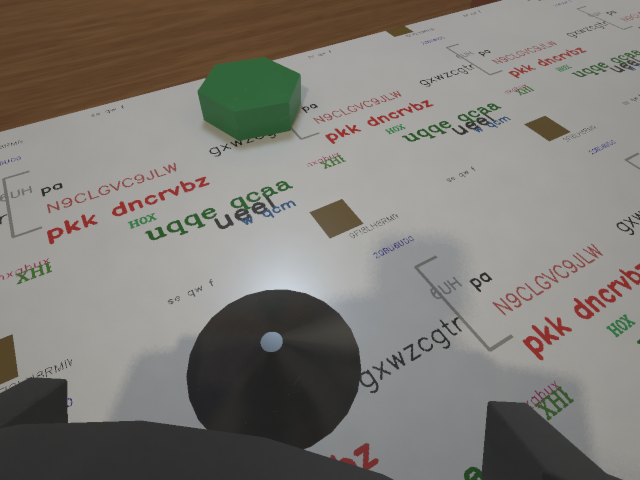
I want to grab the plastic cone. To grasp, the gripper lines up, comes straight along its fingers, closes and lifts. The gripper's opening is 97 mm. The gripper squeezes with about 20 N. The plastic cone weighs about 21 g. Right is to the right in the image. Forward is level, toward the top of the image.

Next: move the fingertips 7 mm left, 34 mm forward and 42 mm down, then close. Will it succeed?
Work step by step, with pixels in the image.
Open fingertips: (136, 355) and (405, 369)
Their height above the table: 13 mm
Way in: clear.
The fingers overlap it by 6 mm from their tips.
They meet a corner or a slope.
That's too steep for friction to hold.
Answer: No.
